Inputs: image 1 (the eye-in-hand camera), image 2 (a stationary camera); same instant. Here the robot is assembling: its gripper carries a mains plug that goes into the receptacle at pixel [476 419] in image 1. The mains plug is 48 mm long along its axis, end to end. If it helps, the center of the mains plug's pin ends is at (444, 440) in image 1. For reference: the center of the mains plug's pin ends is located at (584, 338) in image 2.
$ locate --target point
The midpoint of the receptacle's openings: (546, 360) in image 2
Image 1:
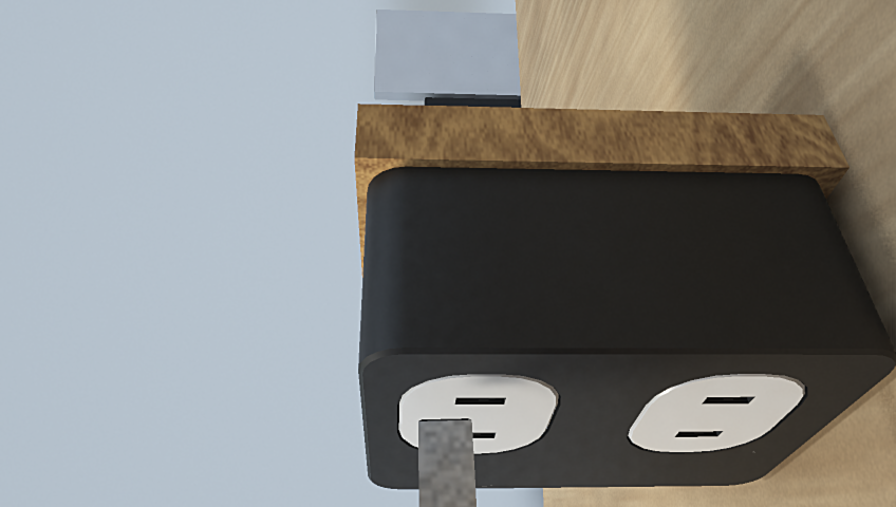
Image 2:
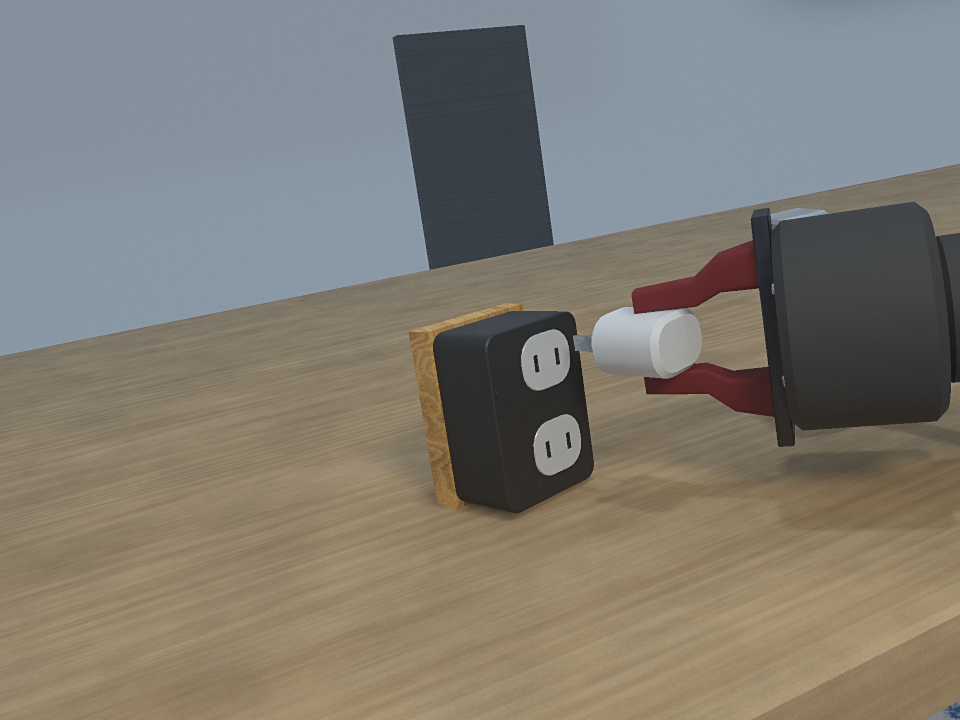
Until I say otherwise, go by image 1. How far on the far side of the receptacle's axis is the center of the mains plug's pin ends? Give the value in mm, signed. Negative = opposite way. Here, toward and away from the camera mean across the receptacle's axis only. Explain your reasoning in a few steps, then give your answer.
Image 1: tip at (444, 440), receptacle at (476, 419)
Image 2: tip at (584, 338), receptacle at (546, 360)
Let g be the gap along the axis, d the offset away from image 1's camera, and s the offset to the right in image 1
s ≈ -4.5 mm
In image 1 it looks 2.4 mm out along the axis: 0.92 g + 0.39 d + 0.01 s = 2.4
In image 2 it looks 14.9 mm out along the axis: 0.73 g - 0.63 d + 0.25 s = 14.9
Solving: g = 9.0 mm, d = -15.0 mm
=> -15.0
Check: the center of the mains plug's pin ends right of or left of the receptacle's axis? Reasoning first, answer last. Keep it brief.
Tip at (444, 440), receptacle at (476, 419)
Gap along the axis ≈ 9.0 mm
Pushed straight in, it lands at (442, 375)
Its miss has a component of 31.7 px left
Scale that way ≈ 7.05 px/mm
Offset = 31.7 / 7.05 = 4.5 mm
=> Left
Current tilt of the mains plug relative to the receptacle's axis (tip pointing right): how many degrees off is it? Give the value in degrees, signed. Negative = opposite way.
0
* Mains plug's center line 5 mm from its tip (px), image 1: (445, 479)
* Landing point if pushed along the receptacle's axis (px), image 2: (568, 338)
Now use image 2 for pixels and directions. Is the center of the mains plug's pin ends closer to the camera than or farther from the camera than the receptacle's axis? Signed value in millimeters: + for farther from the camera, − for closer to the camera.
12.4
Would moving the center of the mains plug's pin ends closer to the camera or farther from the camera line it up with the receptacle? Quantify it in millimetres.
12.4 mm closer
